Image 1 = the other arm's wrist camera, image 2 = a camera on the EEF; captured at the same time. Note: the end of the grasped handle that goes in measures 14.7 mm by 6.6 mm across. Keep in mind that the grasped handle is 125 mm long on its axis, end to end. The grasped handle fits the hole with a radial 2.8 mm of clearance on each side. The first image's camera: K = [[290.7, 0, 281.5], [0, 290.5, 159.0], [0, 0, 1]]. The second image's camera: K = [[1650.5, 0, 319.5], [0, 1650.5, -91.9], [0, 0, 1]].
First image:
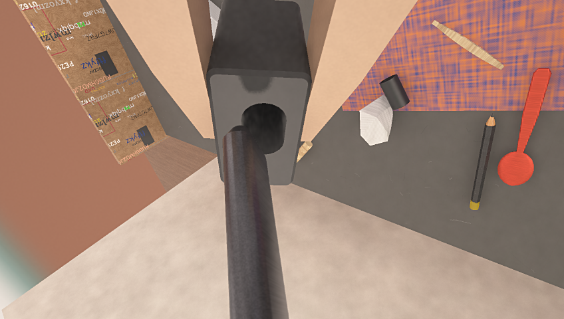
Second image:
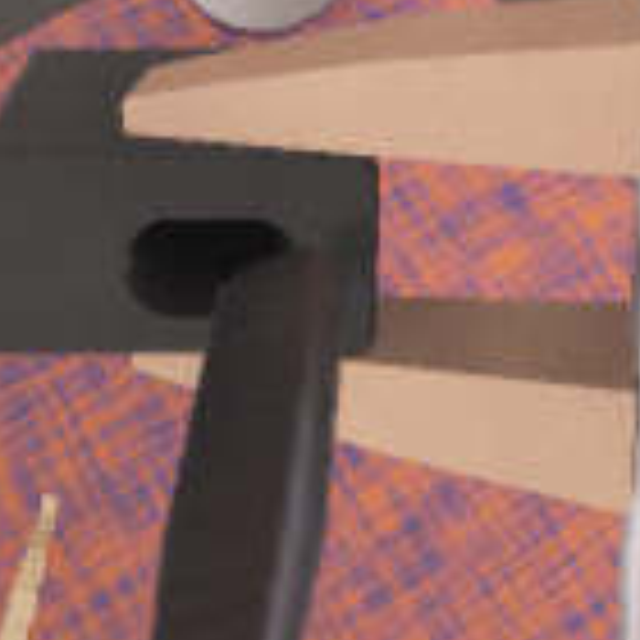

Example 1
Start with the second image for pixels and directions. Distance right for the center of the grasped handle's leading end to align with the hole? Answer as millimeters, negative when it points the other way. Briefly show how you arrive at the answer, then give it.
Leading end at [285, 270], hole at [211, 268]
Gap along the axis ≈ 10.8 mm
Pushed straight in, it lands at [287, 229]
Its miss has a component of 71.7 px right
Scale that way ≈ 8.76 px/mm
Offset = 71.7 / 8.76 = 8.2 mm
Final answer: -8.2
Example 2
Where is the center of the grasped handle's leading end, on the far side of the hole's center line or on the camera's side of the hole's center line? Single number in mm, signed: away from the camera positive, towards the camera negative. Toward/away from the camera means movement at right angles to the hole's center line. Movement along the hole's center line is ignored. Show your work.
The second image: leading end at [285, 270], hole at [211, 268]
The first image: leading end at [244, 137], hole at [263, 131]
Let g be the gap along the axis, d the offset away from the second image's camera, and s the offset to the right in the second image
s ≈ 8.2 mm
In the second image it looks -0.9 mm out along the axis: 0.42 g + 0.91 d - 0.05 s = -0.9
In the first image it looks 1.5 mm out along the axis: 0.71 g + 0.09 d - 0.7 s = 1.5
Solving: g = 10.9 mm, d = -5.6 mm
Final answer: -5.6
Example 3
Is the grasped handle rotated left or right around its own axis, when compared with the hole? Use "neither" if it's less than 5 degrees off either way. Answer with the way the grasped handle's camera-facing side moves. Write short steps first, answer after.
Across its leading end, its midline runs from [248, 282] to [323, 258]
Matched to the hole, that would run from [245, 269] to [326, 271]
So it's rolled about 22° left
Final answer: Left
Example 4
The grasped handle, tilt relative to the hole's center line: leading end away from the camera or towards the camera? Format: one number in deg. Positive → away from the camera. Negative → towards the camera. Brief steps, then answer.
If it were straight, the grasped handle would be seen about 25° from end-on
It's seen about 32° from end-on
Its rear end leans 32 - 25 = 7° away from the camera, so its leading end points towards the camera
Final answer: -7
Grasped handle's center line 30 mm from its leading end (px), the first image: [256, 268]
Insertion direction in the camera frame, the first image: [-0.03, -0.77, 0.63]
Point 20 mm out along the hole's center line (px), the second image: [199, 351]
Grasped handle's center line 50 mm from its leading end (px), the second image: [231, 610]
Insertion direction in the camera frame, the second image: [0.00, -0.21, 0.98]
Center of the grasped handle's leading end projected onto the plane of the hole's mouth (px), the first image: [246, 106]
